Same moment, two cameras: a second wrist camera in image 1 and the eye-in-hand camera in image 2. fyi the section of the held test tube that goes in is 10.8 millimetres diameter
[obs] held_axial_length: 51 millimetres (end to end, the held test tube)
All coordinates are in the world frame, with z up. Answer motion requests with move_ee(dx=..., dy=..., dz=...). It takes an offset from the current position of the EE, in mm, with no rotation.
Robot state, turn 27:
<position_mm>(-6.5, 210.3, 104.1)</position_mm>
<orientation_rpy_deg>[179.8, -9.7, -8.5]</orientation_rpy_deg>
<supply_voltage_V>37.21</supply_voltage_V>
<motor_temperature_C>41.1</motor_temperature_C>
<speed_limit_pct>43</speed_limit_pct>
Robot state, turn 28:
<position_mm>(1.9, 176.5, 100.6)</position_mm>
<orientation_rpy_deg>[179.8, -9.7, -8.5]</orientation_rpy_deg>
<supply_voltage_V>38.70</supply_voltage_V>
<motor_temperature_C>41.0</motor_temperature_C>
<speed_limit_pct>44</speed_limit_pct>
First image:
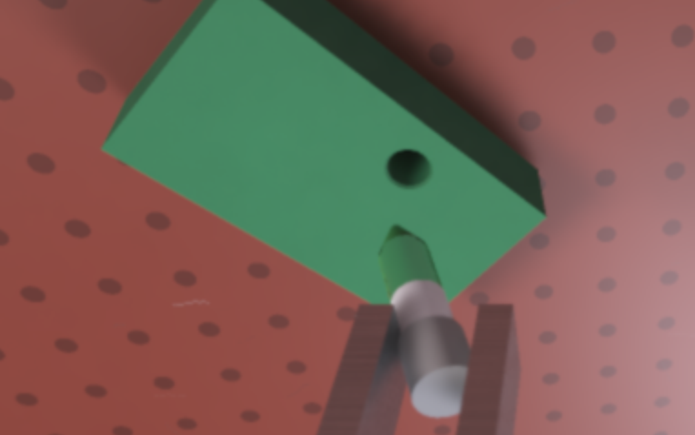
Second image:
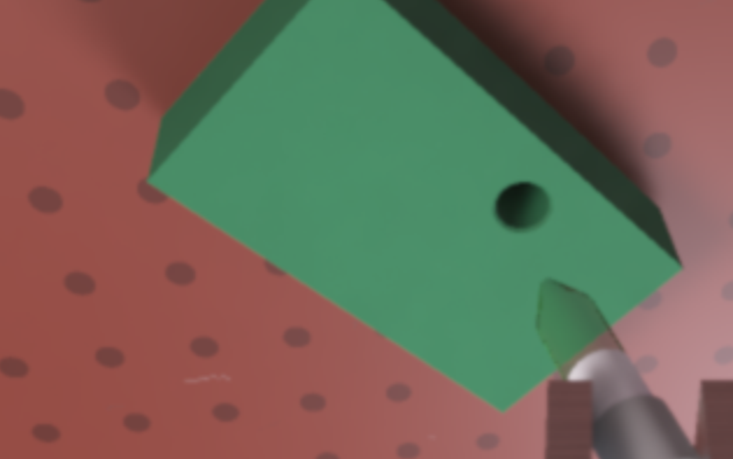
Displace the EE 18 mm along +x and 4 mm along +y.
move_ee(dx=18.0, dy=4.0, dz=0.0)
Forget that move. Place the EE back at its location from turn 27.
move_ee(dx=-8.4, dy=33.8, dz=3.5)
